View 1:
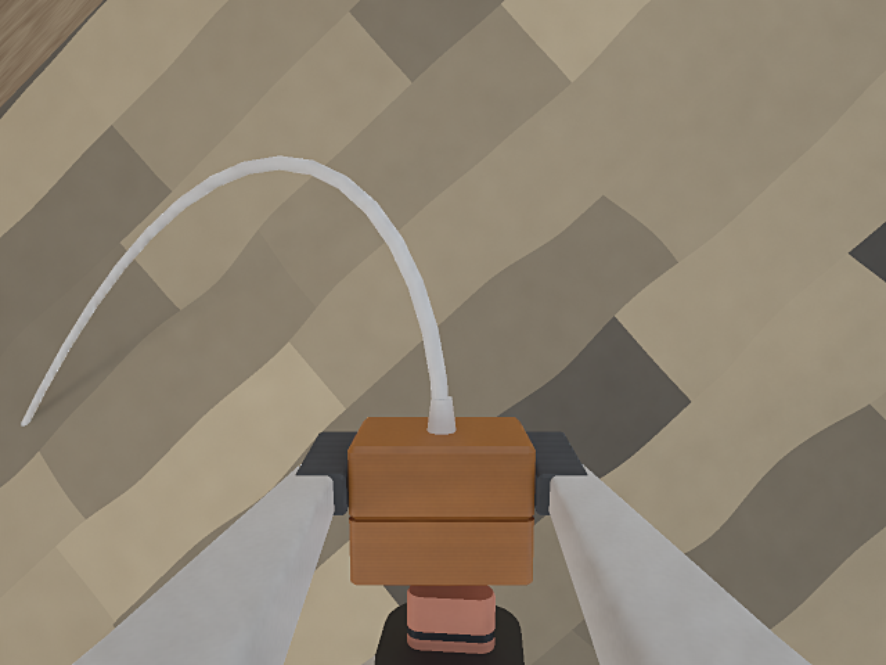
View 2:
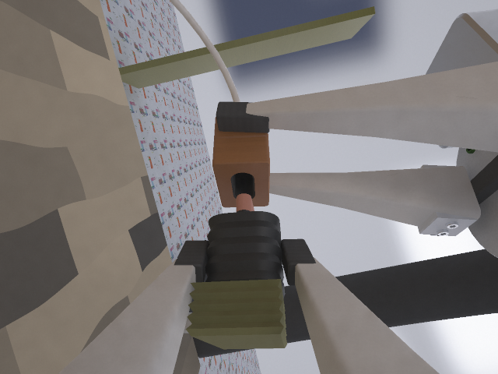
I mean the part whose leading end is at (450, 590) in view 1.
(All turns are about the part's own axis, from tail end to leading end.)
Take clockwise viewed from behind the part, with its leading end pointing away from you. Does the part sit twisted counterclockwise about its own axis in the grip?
yes

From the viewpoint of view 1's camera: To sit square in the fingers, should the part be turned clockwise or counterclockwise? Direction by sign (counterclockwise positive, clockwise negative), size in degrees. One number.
8

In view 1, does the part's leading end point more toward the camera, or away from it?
toward

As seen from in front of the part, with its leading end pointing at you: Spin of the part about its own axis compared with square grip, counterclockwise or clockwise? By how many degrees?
clockwise, 8 degrees

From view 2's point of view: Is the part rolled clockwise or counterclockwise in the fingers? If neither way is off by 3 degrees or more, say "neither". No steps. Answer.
counterclockwise
